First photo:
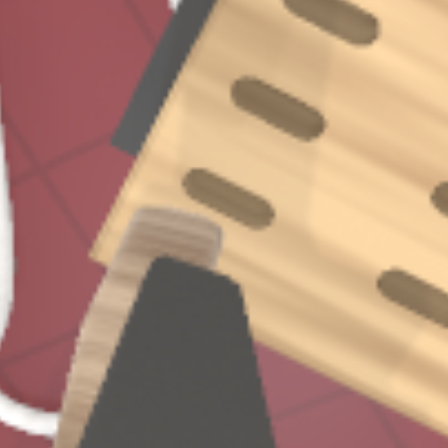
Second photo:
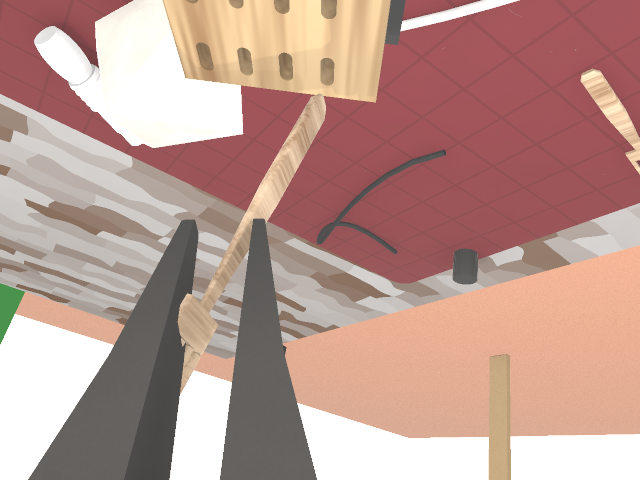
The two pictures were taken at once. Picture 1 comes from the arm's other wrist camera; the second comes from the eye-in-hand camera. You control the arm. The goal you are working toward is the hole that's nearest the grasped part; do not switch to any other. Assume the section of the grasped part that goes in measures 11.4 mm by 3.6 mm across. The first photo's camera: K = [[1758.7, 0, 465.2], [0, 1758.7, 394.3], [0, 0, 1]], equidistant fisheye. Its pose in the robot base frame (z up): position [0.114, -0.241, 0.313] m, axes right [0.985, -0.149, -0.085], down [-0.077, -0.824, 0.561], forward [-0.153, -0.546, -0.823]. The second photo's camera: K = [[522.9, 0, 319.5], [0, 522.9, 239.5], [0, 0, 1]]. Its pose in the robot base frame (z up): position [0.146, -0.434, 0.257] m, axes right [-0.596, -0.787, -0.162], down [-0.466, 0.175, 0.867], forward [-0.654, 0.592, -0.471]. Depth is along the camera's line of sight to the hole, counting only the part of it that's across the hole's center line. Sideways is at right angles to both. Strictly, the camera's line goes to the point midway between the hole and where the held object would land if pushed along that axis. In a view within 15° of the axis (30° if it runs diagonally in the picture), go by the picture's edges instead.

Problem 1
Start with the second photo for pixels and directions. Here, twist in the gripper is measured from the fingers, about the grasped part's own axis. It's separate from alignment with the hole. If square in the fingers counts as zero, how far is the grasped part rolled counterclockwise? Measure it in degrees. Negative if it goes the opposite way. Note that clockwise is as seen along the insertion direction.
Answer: 13

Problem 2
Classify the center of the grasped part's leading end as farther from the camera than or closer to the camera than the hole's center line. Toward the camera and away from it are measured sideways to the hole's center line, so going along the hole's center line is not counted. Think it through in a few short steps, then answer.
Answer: The second photo: leading end at (322, 101), hole at (327, 72)
The first photo: leading end at (181, 218), hole at (228, 199)
Let g be the gap along the axis, d the offset away from the second photo's camera, and s the offset to the right in the second photo
s ≈ 0.4 mm
In the second photo it looks 9.9 mm out along the axis: 0.7 g + 0.72 d = 9.9
In the first photo it looks -4.4 mm across the axis (right is positive): -0.97 d - 0.22 s = -4.4
Solving: g = 9.6 mm, d = 4.4 mm
=> Farther

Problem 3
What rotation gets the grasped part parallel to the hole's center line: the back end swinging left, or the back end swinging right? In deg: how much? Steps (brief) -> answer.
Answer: Leading end at (322, 101)
50 mm back along its center line: (259, 212)
If it were straight, that would be at (295, 222)
The difference has a component of 38.5 px left
At about 3.27 px/mm, that's 38.5 / 3.27 = 11.8 mm
Its back end leans asin(11.8 / 50) = 14° that way, so its leading end points right
=> Right, 14 degrees

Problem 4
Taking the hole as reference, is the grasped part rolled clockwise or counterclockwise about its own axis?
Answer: Counterclockwise

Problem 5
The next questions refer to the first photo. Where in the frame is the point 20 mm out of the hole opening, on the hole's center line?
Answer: (195, 278)

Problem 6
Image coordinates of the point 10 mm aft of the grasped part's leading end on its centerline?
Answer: (172, 242)

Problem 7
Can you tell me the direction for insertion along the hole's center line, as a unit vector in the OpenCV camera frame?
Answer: [0.08, -0.56, 0.82]

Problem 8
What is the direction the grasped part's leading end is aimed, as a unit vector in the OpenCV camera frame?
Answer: [-0.04, -0.38, 0.92]

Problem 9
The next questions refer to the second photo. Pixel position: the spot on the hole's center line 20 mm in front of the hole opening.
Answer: (317, 114)

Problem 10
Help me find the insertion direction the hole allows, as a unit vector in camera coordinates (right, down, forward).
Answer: [0.16, -0.87, 0.47]

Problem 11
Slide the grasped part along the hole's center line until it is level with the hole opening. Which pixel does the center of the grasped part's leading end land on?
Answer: (326, 81)

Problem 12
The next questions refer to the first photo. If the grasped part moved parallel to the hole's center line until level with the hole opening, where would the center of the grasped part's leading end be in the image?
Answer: (198, 182)

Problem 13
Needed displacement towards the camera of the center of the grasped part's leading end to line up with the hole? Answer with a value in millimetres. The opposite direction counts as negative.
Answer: -0.5

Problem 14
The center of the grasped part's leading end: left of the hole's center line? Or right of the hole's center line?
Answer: Left
